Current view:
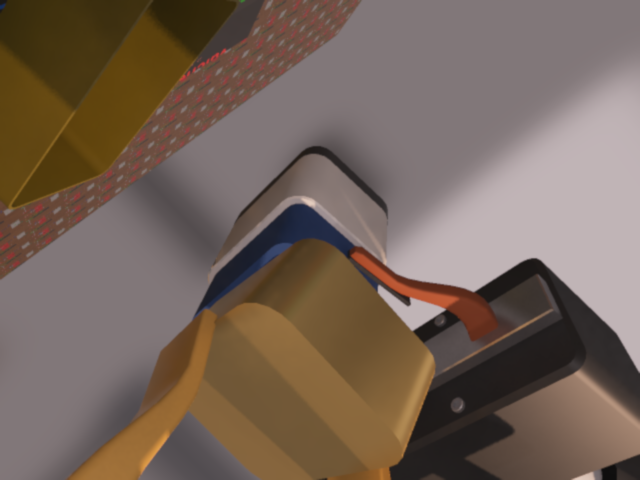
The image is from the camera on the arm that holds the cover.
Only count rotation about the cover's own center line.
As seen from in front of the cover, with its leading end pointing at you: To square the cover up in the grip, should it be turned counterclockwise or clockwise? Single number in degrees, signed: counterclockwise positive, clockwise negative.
3

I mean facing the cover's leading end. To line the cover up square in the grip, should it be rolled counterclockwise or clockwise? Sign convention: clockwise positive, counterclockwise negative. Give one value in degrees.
-3
